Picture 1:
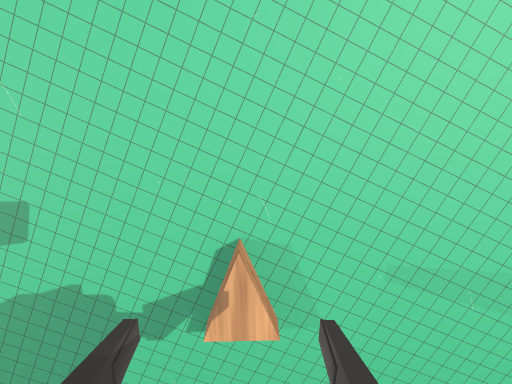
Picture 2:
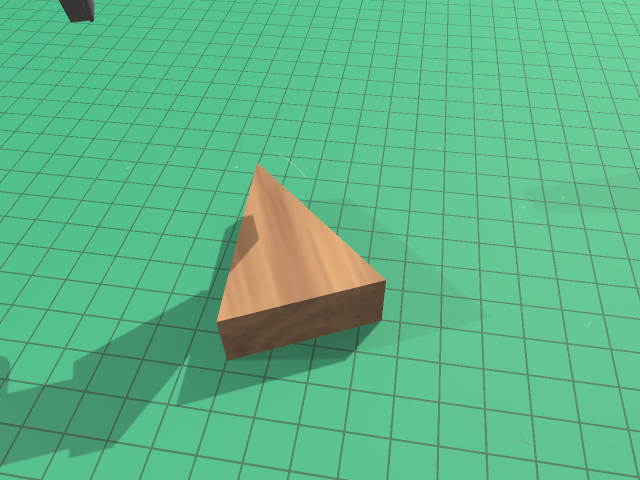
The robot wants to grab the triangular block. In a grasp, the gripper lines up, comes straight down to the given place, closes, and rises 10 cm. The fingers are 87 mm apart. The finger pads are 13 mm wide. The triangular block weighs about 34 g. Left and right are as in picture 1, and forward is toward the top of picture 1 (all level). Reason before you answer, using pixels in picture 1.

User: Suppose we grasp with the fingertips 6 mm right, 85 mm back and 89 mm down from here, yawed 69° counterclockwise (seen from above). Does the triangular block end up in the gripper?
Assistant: Open fingertips: [228, 375] and [266, 295]
Their height above the table: 8 mm
Way in: a finger hits the triangular block at [264, 308].
Answer: No.
